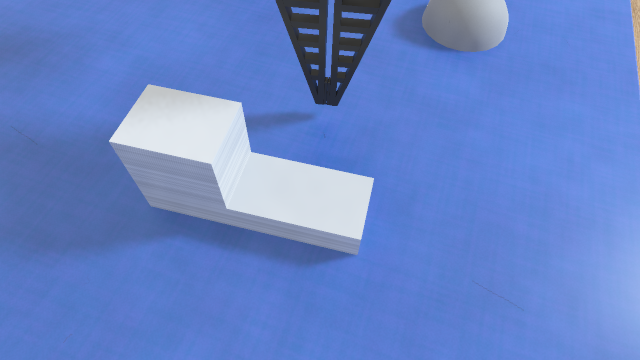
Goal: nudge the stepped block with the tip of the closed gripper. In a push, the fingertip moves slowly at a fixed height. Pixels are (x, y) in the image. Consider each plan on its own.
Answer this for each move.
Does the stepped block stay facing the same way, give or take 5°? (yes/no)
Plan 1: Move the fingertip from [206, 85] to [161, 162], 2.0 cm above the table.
no
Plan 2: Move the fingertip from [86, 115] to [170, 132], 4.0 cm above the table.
yes
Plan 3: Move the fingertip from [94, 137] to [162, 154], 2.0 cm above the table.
yes
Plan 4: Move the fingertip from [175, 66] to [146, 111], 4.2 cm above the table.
no
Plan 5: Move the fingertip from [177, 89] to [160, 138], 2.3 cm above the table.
no
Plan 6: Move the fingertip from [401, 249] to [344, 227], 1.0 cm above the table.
yes
